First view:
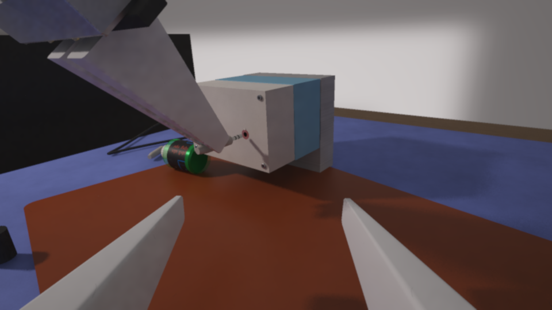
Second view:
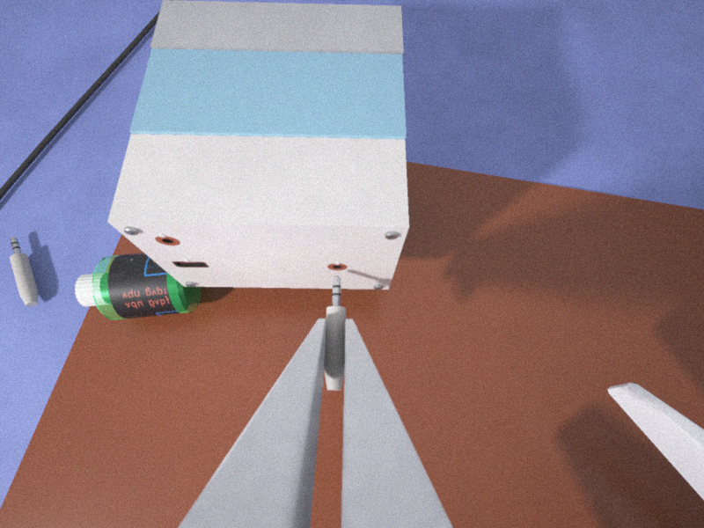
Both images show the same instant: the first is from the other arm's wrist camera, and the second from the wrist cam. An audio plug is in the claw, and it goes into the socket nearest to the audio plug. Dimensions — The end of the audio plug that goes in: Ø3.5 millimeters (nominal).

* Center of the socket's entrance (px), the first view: (245, 134)
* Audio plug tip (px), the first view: (241, 135)
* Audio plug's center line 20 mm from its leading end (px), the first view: (223, 141)
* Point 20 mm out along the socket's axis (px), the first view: (228, 140)
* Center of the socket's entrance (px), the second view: (337, 266)
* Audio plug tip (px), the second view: (337, 276)
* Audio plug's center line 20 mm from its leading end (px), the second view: (335, 322)
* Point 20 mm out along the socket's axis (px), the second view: (336, 311)
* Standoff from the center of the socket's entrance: 0.0046 m
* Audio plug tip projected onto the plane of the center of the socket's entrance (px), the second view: (337, 266)
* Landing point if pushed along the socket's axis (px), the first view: (245, 134)
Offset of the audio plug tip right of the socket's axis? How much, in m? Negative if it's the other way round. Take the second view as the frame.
0.0000
